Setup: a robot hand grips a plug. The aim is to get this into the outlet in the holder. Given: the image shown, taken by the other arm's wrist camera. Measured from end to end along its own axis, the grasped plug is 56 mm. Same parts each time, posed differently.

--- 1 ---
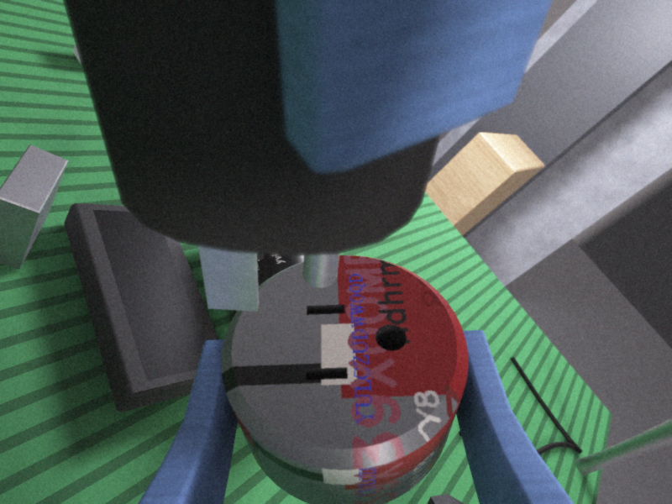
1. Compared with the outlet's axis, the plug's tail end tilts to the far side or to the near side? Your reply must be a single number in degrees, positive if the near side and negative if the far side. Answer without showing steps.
-2

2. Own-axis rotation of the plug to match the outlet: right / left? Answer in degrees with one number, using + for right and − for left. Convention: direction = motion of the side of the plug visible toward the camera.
2
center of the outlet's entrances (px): (356, 338)
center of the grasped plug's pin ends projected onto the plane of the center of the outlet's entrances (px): (290, 342)

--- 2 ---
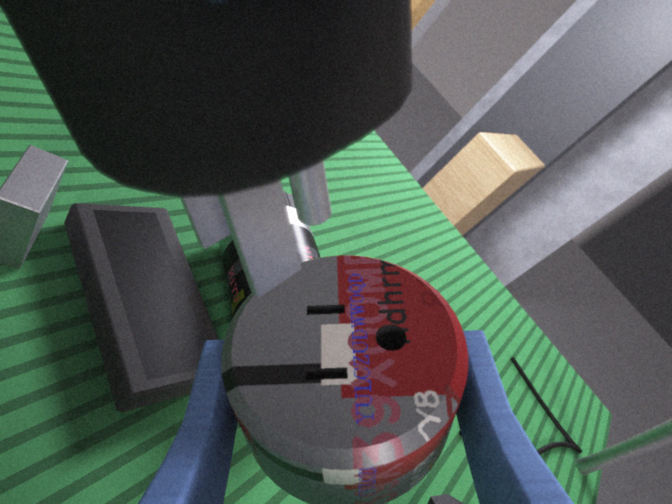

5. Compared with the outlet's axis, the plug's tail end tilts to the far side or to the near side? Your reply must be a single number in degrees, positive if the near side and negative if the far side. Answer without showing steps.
-4

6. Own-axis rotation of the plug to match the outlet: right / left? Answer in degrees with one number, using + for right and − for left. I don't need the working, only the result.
-40
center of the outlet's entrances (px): (356, 338)
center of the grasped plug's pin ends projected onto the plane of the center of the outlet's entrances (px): (297, 340)

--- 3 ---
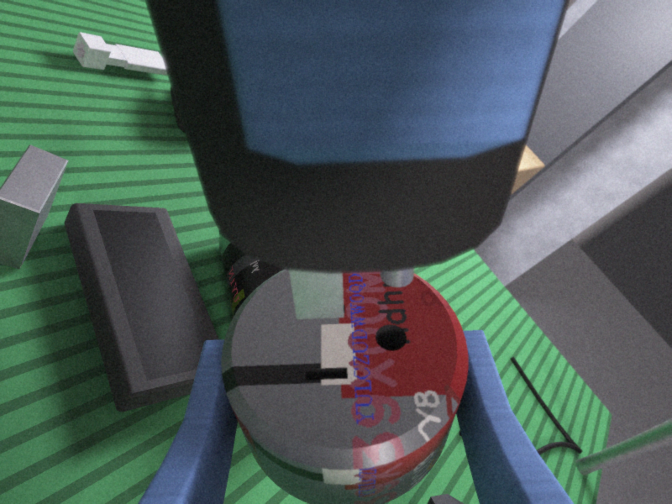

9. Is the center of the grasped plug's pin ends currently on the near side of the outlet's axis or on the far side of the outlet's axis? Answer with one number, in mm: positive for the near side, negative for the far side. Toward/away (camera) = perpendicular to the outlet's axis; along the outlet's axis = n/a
0.0

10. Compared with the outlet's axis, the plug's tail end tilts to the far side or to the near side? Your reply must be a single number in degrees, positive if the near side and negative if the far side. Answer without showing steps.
0

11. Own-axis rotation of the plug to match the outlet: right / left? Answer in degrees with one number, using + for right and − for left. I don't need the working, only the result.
0
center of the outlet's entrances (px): (356, 338)
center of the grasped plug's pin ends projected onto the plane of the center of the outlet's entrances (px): (356, 338)

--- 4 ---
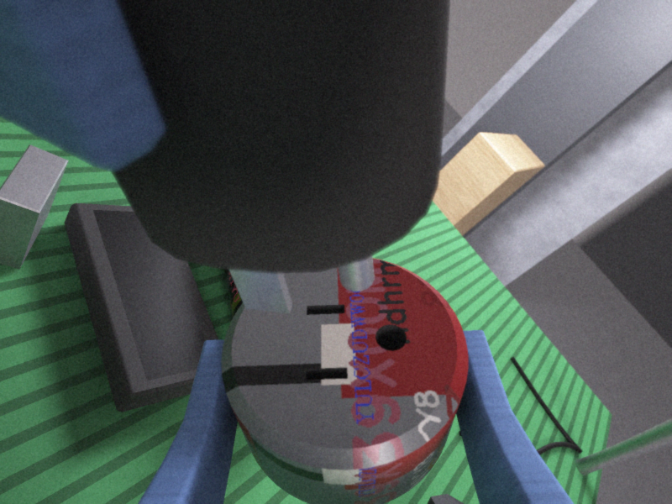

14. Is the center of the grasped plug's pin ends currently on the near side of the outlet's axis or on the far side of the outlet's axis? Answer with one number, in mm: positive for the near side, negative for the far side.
0.2

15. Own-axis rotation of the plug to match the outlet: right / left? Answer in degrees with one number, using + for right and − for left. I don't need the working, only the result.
14
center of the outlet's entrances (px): (356, 338)
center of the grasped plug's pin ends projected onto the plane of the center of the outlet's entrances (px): (323, 341)

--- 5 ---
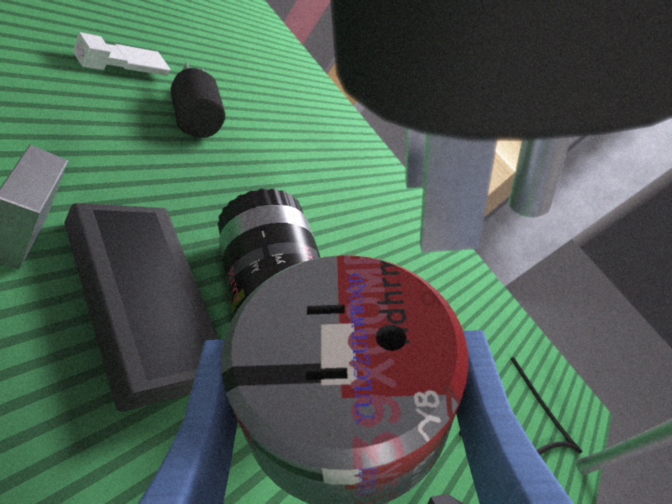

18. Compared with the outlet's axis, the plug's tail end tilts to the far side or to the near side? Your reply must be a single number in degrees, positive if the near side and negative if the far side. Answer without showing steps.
-3

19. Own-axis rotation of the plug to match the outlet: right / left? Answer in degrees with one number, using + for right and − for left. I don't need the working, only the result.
0
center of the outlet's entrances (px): (356, 338)
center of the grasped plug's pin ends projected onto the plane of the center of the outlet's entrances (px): (447, 340)
